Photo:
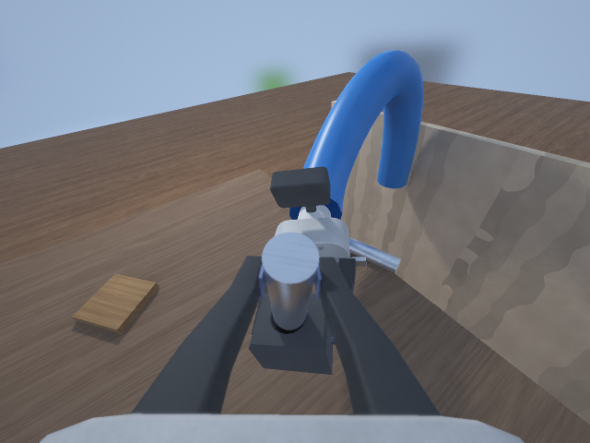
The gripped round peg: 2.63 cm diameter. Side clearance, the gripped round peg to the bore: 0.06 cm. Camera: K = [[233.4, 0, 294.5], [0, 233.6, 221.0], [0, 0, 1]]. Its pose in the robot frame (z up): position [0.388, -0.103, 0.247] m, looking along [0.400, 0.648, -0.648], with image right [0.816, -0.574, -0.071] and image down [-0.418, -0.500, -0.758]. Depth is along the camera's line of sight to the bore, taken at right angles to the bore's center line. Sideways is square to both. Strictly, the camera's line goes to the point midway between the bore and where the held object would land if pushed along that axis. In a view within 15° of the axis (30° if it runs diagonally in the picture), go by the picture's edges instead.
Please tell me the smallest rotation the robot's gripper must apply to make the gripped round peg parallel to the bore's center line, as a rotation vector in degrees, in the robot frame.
[-19, -2, -2]

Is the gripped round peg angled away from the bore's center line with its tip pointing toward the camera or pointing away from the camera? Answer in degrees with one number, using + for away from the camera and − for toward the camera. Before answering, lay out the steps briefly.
Tip at [289, 311]
50 mm back along its center line: [290, 288]
If it were straight, that would be at [272, 270]
The difference has a component of 19.9 px toward the camera
At about 1.27 px/mm, that's 19.9 / 1.27 = 15.7 mm
Its tail end leans asin(15.7 / 50) = 18° that way, so its tip points away from the camera
Final answer: 18

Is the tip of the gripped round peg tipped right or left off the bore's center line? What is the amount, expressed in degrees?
Left, 6°

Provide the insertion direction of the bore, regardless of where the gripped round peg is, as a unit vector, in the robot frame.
[0.09, -0.09, -0.99]

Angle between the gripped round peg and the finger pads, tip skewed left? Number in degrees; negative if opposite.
0
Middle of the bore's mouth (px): [288, 315]
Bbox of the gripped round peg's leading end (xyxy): [272, 294, 306, 329]
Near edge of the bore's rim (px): [294, 331]
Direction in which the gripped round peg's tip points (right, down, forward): [-0.02, 0.59, 0.81]
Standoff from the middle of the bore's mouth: 6.0 mm
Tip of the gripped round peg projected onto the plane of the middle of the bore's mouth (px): [291, 315]
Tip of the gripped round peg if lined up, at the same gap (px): [286, 311]
